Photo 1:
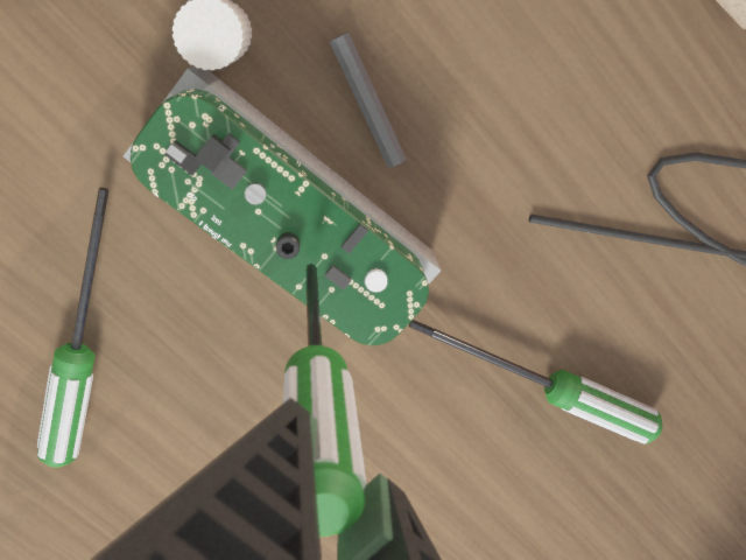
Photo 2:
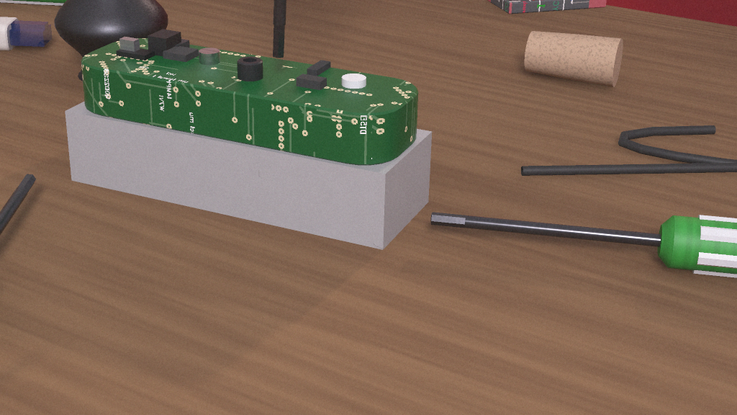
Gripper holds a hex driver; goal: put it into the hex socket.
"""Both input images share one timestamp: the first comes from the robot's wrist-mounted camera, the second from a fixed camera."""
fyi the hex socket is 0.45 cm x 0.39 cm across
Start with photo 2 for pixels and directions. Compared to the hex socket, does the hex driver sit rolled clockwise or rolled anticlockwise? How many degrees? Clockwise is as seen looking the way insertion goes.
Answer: clockwise, 5°
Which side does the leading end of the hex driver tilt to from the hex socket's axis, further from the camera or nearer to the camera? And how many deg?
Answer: further, 2°
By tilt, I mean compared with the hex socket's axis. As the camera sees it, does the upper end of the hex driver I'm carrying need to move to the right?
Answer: No
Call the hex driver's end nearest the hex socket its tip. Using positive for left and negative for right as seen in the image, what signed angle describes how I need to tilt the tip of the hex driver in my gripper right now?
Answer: -2°
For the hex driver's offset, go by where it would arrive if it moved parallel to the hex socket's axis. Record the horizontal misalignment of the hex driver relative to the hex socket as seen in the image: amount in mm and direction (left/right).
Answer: 8.5 mm right
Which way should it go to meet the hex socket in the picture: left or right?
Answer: Left
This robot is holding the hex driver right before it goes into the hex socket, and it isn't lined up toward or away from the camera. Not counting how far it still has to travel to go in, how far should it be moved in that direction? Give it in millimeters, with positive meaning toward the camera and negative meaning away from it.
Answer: -4.5 mm
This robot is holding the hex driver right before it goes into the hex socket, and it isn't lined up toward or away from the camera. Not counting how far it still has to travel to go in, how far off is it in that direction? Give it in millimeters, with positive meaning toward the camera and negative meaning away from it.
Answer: +4.5 mm
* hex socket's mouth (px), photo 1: [287, 248]
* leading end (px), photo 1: [311, 268]
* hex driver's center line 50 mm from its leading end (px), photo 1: [314, 338]
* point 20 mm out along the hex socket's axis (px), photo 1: [284, 269]
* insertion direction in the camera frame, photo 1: [-0.06, -0.34, 0.94]
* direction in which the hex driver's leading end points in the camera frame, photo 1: [-0.09, -0.37, 0.92]
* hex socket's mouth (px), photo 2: [249, 60]
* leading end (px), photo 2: [278, 56]
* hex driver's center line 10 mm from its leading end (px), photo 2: [279, 23]
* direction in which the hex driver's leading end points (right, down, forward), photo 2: [-0.07, 0.89, 0.44]
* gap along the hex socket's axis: 2.6 mm
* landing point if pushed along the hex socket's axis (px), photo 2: [278, 64]
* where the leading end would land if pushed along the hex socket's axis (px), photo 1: [311, 265]
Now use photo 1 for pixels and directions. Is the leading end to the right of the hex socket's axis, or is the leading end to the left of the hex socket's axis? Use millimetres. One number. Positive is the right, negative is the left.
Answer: 8.2
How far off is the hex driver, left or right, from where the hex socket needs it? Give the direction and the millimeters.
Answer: 8.2 mm right
